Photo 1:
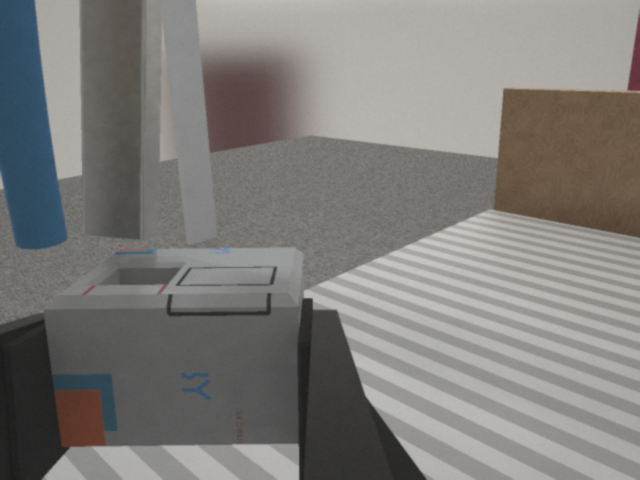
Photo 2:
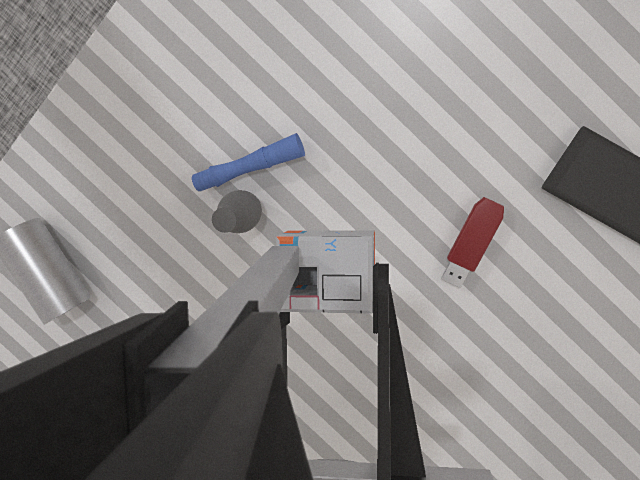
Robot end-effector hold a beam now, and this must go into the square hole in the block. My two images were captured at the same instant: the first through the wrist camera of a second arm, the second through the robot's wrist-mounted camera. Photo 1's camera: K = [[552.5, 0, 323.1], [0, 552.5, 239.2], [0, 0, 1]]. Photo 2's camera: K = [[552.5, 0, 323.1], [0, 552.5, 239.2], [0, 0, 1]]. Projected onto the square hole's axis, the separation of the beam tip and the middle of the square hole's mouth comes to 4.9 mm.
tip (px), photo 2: (285, 259)
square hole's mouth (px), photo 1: (139, 272)
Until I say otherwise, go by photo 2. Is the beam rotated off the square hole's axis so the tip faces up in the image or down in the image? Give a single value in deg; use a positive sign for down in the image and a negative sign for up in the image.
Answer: 0
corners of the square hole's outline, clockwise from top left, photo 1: (92, 283), (117, 263), (181, 263), (164, 282)
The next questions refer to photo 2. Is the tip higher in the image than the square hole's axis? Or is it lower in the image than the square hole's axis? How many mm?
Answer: 9 mm higher
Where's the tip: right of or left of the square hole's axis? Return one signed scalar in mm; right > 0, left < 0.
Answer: -5
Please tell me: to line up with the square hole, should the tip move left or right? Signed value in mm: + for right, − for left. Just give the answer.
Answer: 5
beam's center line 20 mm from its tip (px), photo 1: (122, 112)
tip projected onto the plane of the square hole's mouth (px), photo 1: (125, 257)
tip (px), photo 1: (122, 230)
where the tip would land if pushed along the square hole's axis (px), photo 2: (287, 257)
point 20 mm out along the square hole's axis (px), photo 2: (292, 293)
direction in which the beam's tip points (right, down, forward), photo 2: [0.04, -0.12, 0.99]
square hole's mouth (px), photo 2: (302, 281)
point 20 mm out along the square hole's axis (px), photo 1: (128, 145)
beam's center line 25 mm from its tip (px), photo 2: (276, 271)
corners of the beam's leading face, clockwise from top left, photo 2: (270, 245), (298, 245), (299, 273), (271, 273)
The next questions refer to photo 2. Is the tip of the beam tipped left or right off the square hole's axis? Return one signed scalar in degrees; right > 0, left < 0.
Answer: -5
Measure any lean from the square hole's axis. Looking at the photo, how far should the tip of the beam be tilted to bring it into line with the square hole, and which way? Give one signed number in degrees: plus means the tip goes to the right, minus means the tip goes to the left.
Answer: 5°
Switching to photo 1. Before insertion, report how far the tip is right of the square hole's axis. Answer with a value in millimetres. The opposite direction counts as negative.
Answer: -2
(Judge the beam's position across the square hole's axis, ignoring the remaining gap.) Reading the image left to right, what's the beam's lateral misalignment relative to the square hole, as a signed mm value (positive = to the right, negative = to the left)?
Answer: -2 mm
